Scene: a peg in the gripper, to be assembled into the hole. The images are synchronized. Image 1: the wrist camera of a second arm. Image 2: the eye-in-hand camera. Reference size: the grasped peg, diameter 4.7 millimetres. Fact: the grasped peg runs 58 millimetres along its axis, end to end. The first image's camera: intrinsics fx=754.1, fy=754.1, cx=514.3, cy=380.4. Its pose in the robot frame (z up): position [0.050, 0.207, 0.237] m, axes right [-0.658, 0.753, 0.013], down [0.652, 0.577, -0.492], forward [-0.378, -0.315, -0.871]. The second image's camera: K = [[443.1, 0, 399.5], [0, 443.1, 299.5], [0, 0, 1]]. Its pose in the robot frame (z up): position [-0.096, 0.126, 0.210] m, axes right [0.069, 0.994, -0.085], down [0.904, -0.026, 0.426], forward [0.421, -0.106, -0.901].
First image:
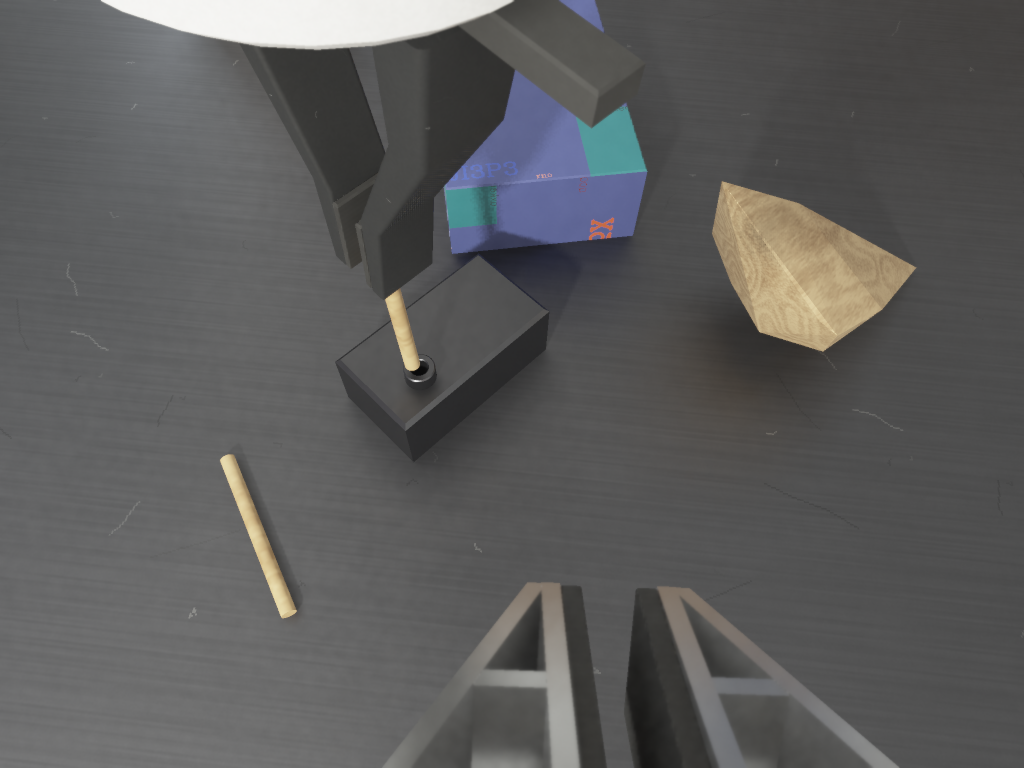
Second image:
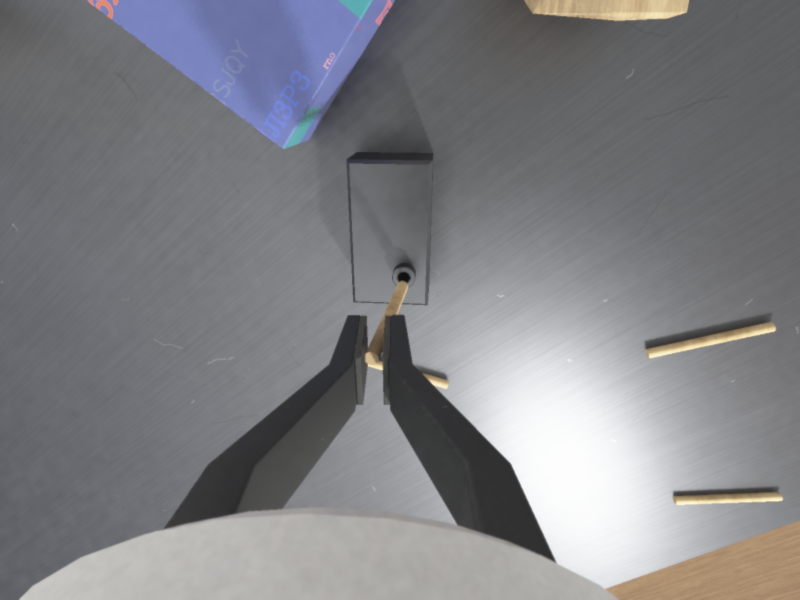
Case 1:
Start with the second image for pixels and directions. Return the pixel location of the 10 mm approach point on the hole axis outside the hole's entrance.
(401, 287)

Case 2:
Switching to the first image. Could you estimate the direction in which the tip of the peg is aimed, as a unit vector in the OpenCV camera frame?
[0.05, 0.55, 0.84]

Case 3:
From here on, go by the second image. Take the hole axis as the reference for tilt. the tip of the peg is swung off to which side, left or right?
right

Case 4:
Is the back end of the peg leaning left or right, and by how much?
Left, 5°

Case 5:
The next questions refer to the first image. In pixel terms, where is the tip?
(412, 364)

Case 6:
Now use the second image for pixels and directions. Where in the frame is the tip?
(402, 286)

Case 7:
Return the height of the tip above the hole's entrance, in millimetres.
4.1 mm

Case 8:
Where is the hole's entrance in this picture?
(403, 278)

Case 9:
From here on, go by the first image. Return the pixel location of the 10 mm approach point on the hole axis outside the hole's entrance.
(415, 350)

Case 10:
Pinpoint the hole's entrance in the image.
(419, 367)

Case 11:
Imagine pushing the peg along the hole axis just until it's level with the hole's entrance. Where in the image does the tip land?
(413, 371)

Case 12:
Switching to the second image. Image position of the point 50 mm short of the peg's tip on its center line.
(377, 345)

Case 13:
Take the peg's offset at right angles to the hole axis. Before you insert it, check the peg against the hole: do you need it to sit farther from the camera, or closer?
Closer

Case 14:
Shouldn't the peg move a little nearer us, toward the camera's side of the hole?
Yes

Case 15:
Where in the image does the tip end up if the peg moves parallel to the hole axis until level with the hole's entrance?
(403, 282)

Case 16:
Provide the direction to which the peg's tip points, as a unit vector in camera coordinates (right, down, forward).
[0.17, -0.42, 0.89]

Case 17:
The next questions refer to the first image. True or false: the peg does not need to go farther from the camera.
False

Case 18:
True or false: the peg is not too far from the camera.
True

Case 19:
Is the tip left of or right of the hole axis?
left

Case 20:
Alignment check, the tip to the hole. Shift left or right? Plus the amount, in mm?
right, 1.8 mm
